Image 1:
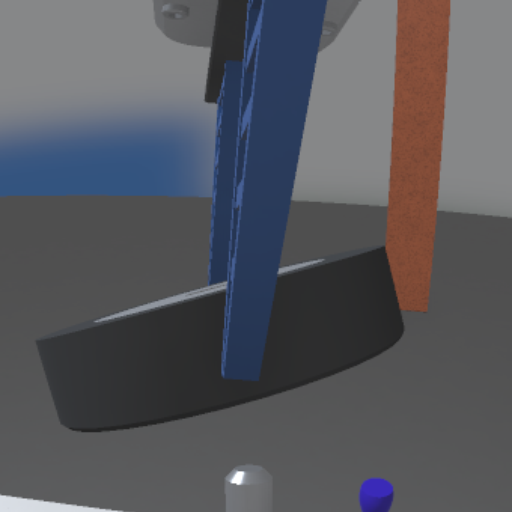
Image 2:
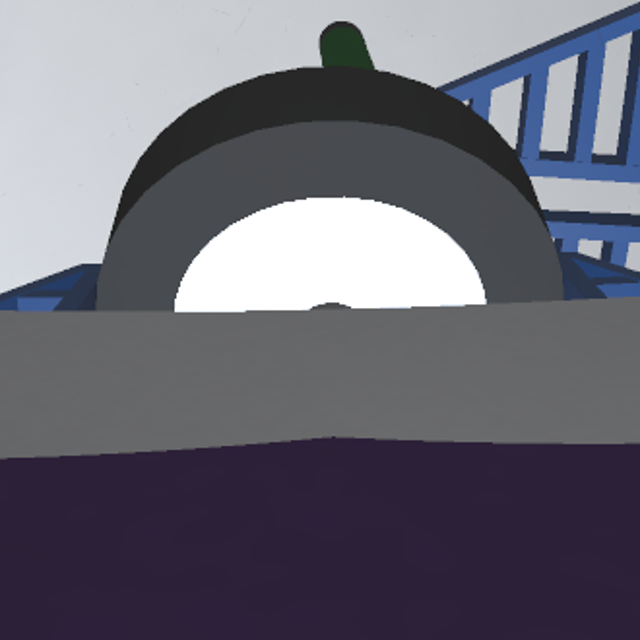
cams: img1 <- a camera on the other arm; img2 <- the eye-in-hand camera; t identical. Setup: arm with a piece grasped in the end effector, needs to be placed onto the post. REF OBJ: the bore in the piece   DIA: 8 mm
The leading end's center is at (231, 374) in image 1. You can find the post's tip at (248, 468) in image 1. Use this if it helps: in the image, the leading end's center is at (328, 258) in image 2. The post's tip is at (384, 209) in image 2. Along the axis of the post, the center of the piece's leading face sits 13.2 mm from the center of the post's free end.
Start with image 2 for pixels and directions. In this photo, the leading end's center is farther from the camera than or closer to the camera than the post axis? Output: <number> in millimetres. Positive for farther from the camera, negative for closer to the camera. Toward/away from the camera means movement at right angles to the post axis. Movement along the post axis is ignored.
0.6
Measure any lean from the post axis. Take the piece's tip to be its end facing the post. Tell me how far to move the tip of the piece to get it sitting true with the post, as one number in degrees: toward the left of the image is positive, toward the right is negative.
3°
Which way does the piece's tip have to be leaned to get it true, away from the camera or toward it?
Away
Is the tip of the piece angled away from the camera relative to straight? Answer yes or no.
no
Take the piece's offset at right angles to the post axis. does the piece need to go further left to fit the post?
no
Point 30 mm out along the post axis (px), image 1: (246, 267)
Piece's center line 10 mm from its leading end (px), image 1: (215, 313)
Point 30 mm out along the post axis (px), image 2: (406, 297)
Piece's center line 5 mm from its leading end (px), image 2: (329, 282)
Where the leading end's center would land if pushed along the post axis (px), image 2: (325, 223)
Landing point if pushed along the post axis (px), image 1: (233, 455)
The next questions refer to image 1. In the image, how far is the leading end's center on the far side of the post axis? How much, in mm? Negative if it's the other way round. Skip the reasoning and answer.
8.3
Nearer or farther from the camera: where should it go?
nearer
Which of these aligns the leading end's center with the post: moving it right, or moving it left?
Right
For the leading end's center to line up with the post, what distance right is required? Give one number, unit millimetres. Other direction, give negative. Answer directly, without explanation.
2.4
